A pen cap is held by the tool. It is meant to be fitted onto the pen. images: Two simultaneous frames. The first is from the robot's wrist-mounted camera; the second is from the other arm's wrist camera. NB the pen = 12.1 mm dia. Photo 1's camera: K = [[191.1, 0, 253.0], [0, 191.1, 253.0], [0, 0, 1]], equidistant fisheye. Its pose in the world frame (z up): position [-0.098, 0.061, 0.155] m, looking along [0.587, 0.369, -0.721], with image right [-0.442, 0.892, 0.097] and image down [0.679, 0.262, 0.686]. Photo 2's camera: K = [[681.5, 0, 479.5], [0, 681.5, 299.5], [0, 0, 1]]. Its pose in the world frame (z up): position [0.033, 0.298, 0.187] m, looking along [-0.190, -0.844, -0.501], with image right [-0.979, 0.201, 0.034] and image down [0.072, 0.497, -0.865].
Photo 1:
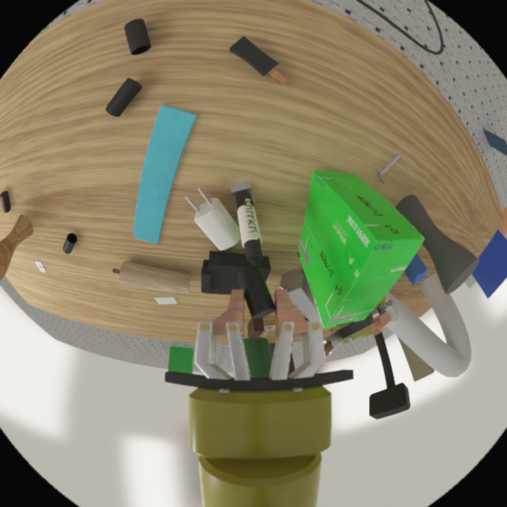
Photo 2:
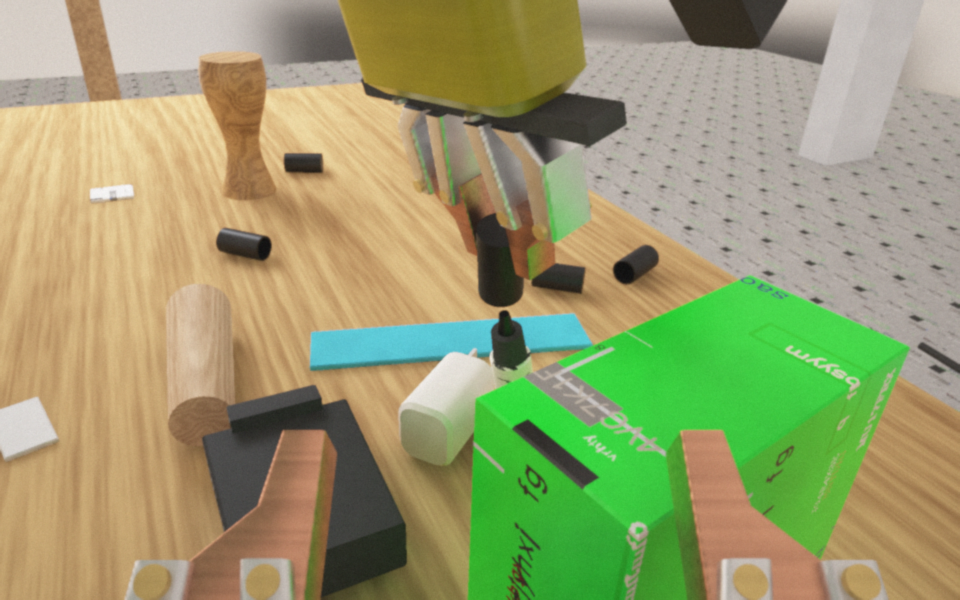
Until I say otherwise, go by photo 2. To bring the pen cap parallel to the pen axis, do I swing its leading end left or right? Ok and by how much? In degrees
Right, 6 degrees
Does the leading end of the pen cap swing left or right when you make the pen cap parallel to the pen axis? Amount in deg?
Right, 6 degrees
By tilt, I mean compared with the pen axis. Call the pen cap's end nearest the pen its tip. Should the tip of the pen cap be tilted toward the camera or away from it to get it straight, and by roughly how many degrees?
Toward the camera, 8°
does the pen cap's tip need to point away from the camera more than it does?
no
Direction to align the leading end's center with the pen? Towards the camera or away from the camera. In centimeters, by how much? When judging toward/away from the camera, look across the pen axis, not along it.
Towards, 0.73 cm
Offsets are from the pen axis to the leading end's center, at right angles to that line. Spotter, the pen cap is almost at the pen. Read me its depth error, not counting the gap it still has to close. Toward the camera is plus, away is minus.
-7.3 mm
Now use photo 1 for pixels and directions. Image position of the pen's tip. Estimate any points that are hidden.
(256, 268)
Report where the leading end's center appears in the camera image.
(248, 272)
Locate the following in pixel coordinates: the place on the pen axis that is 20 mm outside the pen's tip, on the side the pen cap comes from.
(262, 297)
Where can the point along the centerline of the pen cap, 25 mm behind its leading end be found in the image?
(262, 308)
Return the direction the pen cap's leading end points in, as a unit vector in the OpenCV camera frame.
[-0.32, -0.81, 0.49]
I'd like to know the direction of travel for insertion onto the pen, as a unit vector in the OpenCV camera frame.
[-0.15, -0.84, 0.52]
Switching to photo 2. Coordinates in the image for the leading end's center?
(500, 290)
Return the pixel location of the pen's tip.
(504, 313)
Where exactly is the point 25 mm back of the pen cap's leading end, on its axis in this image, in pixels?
(501, 237)
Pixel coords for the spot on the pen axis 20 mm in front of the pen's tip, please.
(497, 267)
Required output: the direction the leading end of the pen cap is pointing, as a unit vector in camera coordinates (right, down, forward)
[0.02, 0.65, 0.76]
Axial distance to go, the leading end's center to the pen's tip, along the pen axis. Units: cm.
0.38 cm
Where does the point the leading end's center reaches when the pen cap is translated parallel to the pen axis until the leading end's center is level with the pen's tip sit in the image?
(502, 298)
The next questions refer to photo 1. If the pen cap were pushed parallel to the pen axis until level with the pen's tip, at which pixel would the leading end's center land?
(247, 267)
